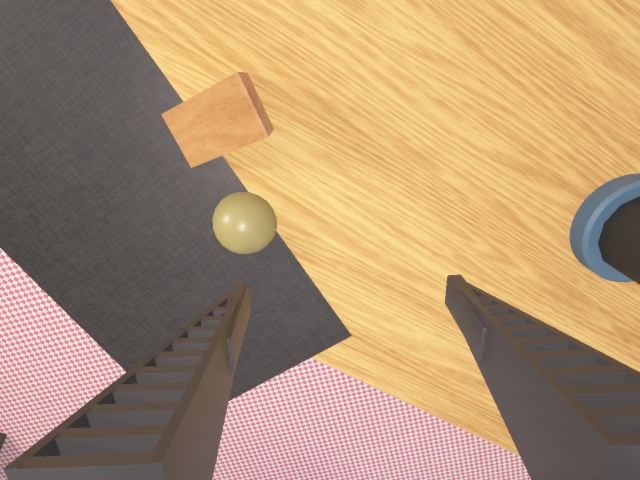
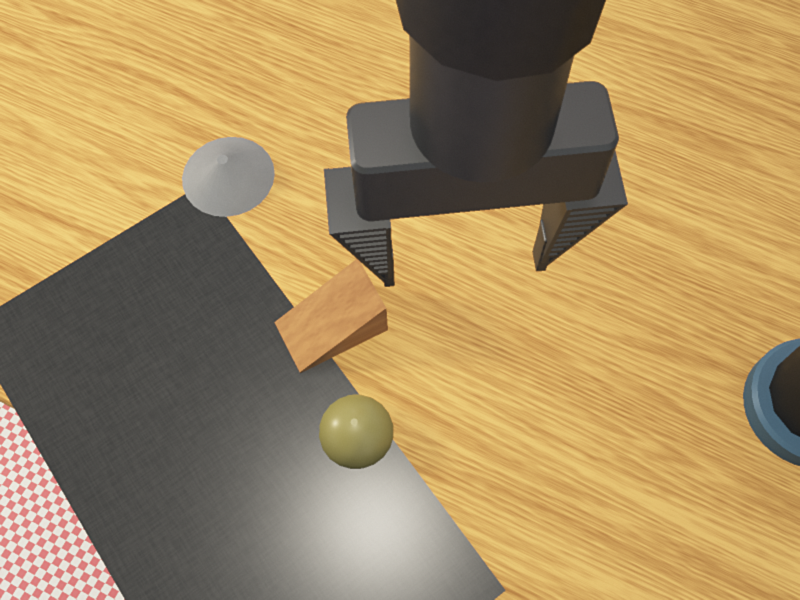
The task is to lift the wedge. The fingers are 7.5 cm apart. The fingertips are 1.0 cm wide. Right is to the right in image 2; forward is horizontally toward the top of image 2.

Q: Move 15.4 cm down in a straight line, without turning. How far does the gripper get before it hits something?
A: All the way
